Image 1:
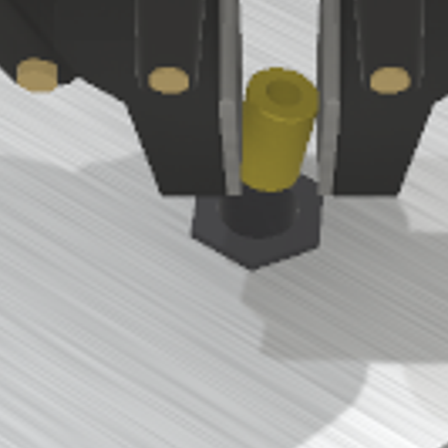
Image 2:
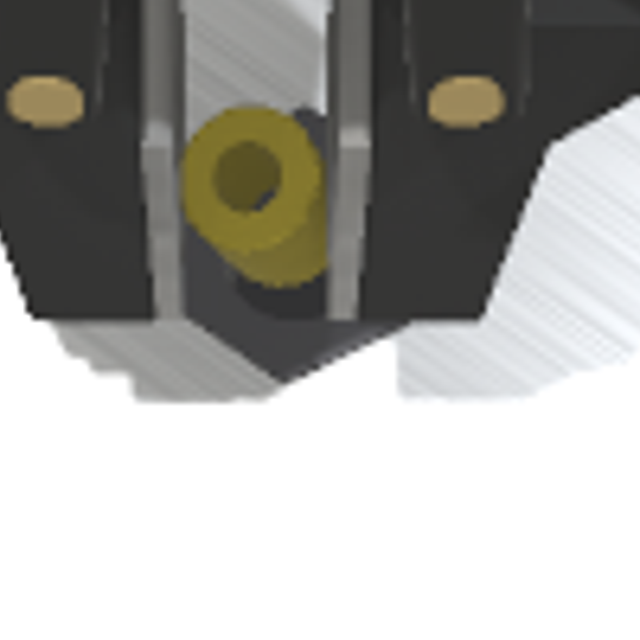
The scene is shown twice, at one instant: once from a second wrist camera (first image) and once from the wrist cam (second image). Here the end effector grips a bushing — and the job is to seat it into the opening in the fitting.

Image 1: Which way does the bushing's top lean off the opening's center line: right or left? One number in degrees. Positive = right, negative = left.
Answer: 10
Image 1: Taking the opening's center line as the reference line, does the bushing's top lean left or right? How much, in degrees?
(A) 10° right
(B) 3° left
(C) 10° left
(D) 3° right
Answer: A
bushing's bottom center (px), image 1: (265, 164)
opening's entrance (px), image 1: (258, 207)
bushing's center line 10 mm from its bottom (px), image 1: (278, 116)
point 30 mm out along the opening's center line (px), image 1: (261, 58)
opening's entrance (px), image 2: (295, 244)
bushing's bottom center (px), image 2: (283, 219)
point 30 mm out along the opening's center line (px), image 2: (290, 157)
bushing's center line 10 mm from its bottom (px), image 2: (258, 191)
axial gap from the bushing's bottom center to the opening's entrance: 9.6 mm
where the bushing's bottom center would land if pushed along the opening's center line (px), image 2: (285, 243)
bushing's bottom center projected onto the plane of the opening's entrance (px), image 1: (264, 207)
